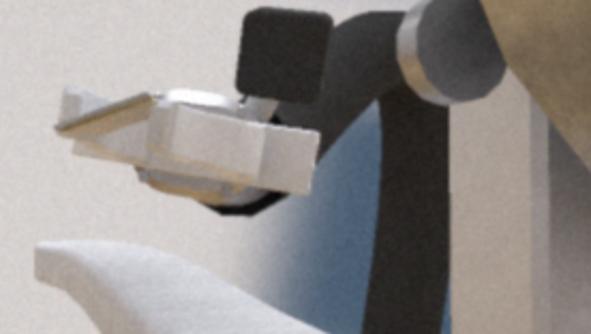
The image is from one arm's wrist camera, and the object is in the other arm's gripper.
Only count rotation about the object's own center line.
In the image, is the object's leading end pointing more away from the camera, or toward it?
toward

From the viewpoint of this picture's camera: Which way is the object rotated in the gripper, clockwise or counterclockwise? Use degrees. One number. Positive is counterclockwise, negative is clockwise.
29
